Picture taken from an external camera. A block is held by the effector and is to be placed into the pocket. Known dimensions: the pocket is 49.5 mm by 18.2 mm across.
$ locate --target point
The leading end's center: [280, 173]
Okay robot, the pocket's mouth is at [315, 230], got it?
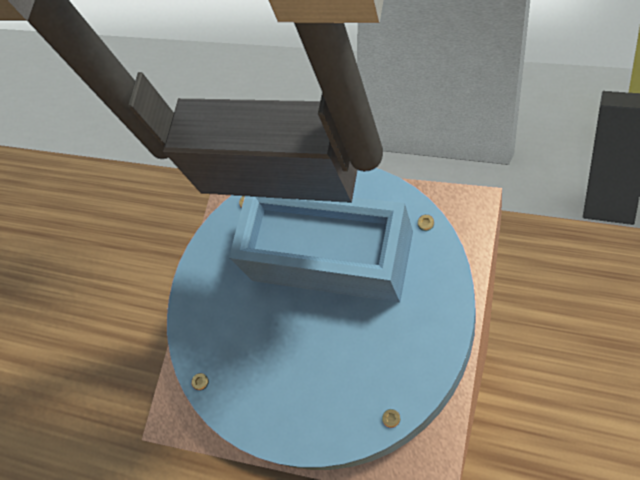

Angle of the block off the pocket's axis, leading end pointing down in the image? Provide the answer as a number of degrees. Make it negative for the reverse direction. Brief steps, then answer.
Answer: Leading end at [280, 173]
20 mm back along its center line: [259, 141]
If it were straight, that would be at [261, 143]
The difference has a component of 1.7 px up in the image
At about 3.14 px/mm, that's 1.7 / 3.14 = 0.5 mm
Its tail end leans asin(0.5 / 20) = 1° that way, so its leading end points down in the image
Final answer: +1

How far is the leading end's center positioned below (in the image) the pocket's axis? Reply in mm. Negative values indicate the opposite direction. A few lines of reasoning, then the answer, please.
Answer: Leading end at [280, 173], pocket at [315, 230]
Gap along the axis ≈ 44.4 mm
Pushed straight in, it lands at [313, 227]
Its miss has a component of 3.5 px up in the image
Scale that way ≈ 2.57 px/mm
Offset = 3.5 / 2.57 = 1.4 mm
Final answer: -1.4

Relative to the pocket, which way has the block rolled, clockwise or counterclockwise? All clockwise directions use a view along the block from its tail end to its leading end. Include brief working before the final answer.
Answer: Across its leading end, its midline runs from [210, 170] to [354, 177]
Matched to the pocket, that would run from [211, 167] to [353, 180]
So it's rolled about 2° counterclockwise
Final answer: Counterclockwise
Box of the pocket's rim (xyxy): [245, 200, 387, 263]
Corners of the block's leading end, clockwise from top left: [216, 148], [358, 154], [350, 201], [205, 192]
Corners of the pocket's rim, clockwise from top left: [257, 200], [387, 215], [377, 263], [245, 245]
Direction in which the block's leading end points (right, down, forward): [0.24, 0.38, 0.89]
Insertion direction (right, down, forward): [0.22, 0.35, 0.91]
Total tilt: 2°
